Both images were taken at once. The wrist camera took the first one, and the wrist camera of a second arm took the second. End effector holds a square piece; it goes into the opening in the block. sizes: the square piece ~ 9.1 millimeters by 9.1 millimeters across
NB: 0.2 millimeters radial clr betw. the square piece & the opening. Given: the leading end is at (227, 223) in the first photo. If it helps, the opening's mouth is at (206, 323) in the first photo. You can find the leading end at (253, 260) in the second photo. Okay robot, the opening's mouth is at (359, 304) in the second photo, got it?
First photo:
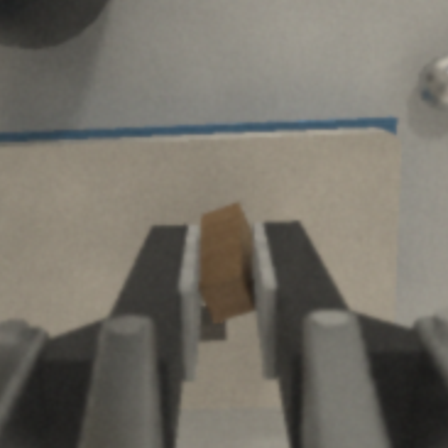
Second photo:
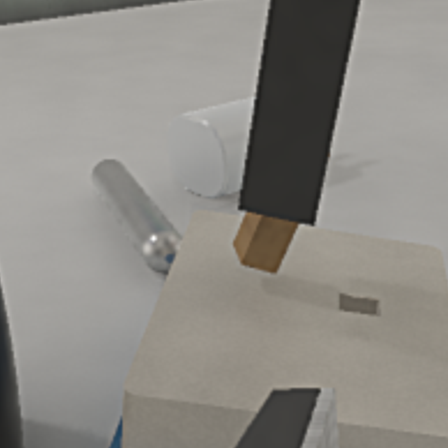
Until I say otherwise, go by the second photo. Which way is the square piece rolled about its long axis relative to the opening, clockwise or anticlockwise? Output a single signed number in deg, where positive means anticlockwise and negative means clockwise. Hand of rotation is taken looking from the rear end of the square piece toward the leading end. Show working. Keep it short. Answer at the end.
Across its leading end, its midline runs from (237, 256) to (269, 264)
Matched to the opening, that would run from (237, 253) to (269, 267)
So it's rolled about 20° anticlockwise
Answer: 20
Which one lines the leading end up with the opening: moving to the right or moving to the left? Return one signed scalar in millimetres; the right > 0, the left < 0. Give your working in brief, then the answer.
Leading end at (253, 260), opening at (359, 304)
Gap along the axis ≈ 4.3 mm
Pushed straight in, it lands at (251, 277)
Its miss has a component of 110.0 px to the left
Scale that way ≈ 4.29 px/mm
Offset = 110.0 / 4.29 = 25.6 mm
Answer: 25.6
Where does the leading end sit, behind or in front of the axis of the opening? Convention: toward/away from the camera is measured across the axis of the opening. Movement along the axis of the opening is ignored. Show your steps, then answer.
The second photo: leading end at (253, 260), opening at (359, 304)
The first photo: leading end at (227, 223), opening at (206, 323)
Let g be the gap along the axis, d the offset away from the second photo's camera, and s the offset to the right in the second photo
s ≈ -25.7 mm
In the second photo it looks 5.6 mm out along the axis: 0.91 g + 0.41 d + 0.02 s = 5.6
In the first photo it looks 3.5 mm across the axis (right is positive): 1.0 d + 0.08 s = 3.5
Solving: g = 4.2 mm, d = 5.6 mm
Answer: behind
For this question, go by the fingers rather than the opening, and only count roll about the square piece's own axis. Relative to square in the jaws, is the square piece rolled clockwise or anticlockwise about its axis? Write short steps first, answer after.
Across its leading end, its midline runs from (237, 256) to (269, 264)
Square in the fingers, that would run from (237, 253) to (269, 267)
So it's rolled about 20° anticlockwise
Answer: anticlockwise
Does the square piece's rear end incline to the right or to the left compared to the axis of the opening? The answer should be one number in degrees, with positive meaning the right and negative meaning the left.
16
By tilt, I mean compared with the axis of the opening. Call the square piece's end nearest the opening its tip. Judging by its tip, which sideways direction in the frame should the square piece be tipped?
Right
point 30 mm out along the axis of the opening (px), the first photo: (203, 372)
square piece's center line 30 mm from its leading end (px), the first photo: (227, 296)
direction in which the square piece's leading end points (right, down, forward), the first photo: [0.04, -0.54, 0.84]
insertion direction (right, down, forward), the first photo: [0.04, -0.28, 0.96]
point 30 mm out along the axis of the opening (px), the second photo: (381, 177)
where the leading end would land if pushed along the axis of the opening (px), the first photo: (227, 219)
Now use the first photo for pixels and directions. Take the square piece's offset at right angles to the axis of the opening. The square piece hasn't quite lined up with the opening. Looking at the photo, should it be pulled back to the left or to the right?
It should be pulled back to the left.
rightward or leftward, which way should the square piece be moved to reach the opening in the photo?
leftward
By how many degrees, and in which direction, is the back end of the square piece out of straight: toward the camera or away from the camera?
16°, away from the camera
